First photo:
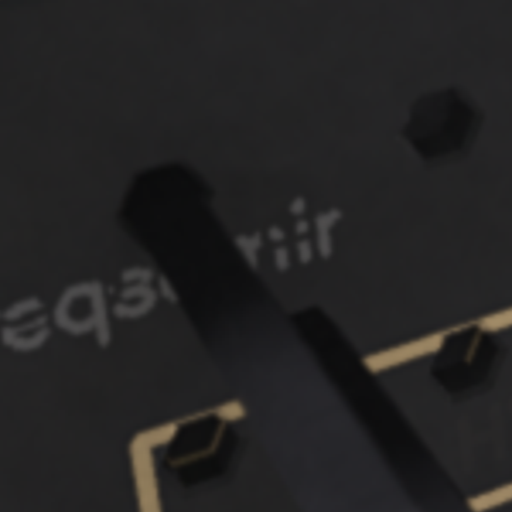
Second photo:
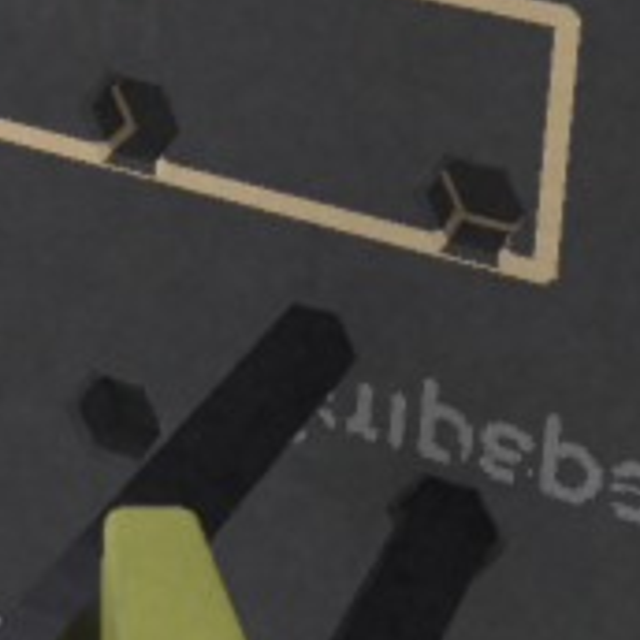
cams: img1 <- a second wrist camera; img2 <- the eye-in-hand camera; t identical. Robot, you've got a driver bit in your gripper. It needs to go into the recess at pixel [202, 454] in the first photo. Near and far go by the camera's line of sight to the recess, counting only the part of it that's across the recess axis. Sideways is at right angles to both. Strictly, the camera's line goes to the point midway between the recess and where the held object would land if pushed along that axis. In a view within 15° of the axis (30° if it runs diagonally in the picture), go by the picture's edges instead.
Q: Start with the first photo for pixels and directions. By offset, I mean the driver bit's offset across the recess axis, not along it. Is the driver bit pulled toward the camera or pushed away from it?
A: pulled
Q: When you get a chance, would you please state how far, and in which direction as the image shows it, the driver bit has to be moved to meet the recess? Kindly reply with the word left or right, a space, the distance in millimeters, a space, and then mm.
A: left 10.0 mm
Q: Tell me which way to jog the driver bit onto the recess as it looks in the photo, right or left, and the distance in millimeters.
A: Left, 10.0 millimeters
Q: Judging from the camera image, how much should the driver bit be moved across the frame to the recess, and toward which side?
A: 10.0 mm toward the left
